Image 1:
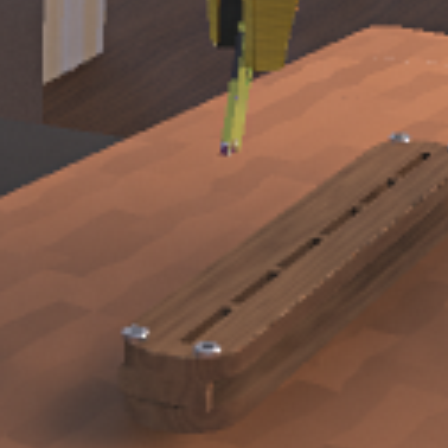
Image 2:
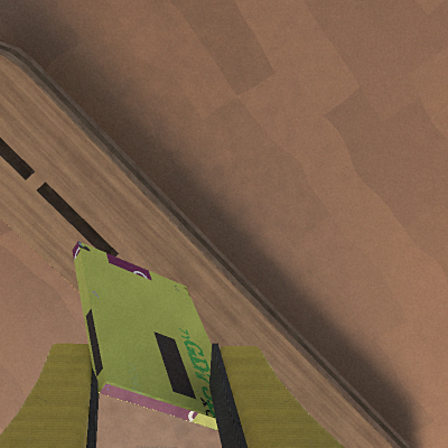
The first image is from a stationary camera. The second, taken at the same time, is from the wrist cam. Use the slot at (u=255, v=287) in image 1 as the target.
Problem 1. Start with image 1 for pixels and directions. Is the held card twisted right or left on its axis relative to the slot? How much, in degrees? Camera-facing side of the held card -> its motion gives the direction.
15 degrees right

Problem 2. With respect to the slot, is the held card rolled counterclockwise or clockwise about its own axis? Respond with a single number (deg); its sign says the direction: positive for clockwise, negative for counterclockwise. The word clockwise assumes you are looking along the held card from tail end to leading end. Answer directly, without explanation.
-15

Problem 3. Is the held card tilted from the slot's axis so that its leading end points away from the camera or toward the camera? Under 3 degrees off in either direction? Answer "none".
Toward

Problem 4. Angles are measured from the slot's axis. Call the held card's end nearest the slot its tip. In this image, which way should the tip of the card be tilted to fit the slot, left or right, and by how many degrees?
Right, 6 degrees

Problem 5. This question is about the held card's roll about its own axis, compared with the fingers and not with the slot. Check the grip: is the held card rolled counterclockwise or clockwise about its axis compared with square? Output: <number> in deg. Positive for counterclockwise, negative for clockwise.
-31

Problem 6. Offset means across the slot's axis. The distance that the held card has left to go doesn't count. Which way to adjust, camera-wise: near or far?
Near.

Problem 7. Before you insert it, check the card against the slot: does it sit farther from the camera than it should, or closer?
Farther

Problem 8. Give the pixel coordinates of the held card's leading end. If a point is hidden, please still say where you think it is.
(229, 152)

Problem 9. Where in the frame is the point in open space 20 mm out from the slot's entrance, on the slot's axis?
(259, 210)

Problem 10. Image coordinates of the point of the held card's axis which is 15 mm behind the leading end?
(239, 91)

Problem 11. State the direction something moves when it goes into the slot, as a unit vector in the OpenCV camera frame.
[-0.02, 0.93, 0.36]

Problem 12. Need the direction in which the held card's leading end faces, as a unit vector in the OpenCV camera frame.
[-0.14, 0.98, 0.13]

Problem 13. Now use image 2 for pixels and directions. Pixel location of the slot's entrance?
(78, 222)

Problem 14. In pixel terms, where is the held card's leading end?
(131, 268)

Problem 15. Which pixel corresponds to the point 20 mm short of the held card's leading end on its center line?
(155, 347)

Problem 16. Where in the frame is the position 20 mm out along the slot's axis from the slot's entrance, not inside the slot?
(71, 259)

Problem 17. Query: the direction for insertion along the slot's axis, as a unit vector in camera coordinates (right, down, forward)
[-0.03, -0.21, 0.98]

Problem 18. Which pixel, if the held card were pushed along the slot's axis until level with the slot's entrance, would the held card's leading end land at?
(128, 208)

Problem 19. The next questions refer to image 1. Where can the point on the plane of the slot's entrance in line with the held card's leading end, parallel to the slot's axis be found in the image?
(224, 271)

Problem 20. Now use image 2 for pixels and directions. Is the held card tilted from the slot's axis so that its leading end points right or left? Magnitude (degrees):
11 degrees left

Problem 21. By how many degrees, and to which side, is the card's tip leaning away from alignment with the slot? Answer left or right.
11 degrees, left

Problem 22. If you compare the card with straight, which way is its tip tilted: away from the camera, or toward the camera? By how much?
Toward the camera, 10 degrees
